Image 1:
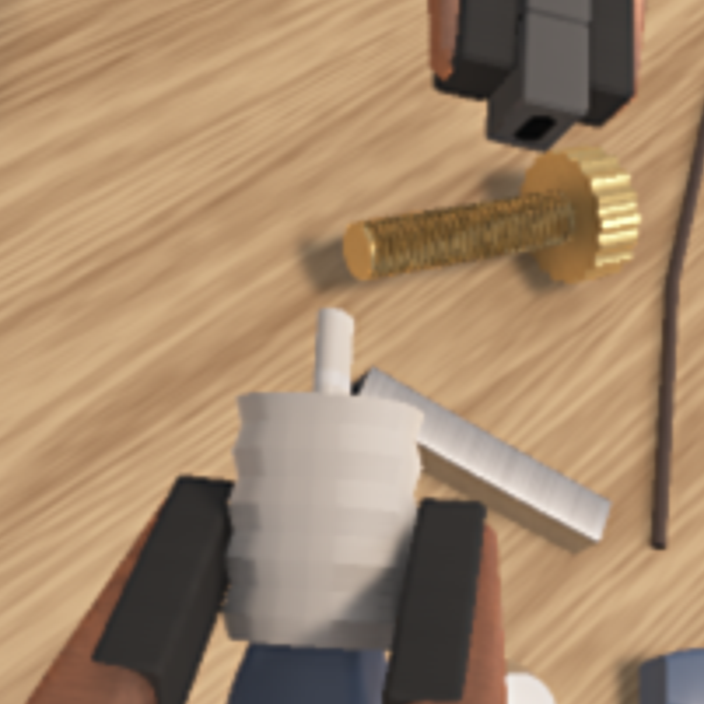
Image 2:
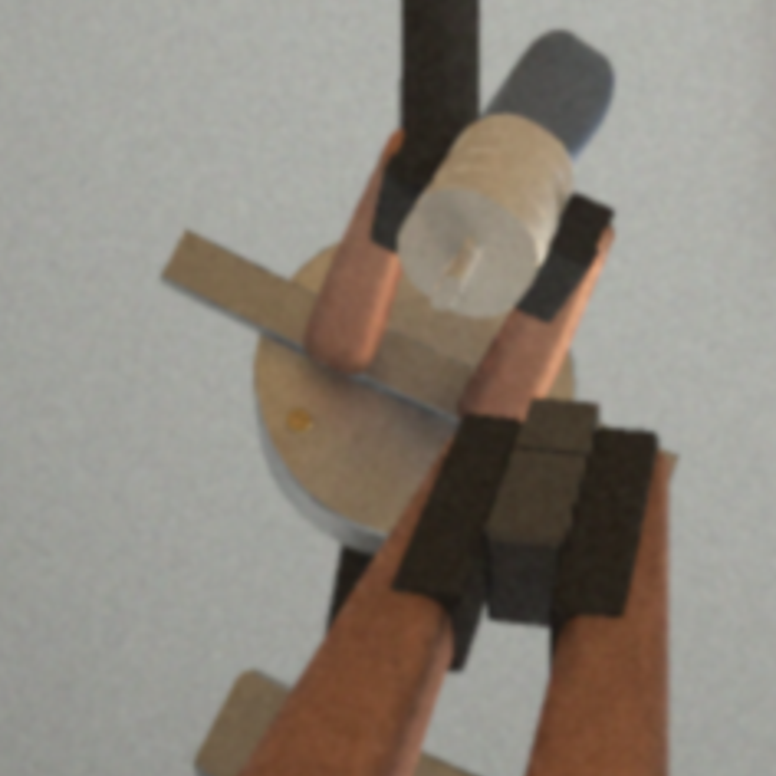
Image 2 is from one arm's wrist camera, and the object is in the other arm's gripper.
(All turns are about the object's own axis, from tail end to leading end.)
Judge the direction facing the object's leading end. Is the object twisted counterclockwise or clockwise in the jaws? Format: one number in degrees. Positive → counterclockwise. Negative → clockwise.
-9
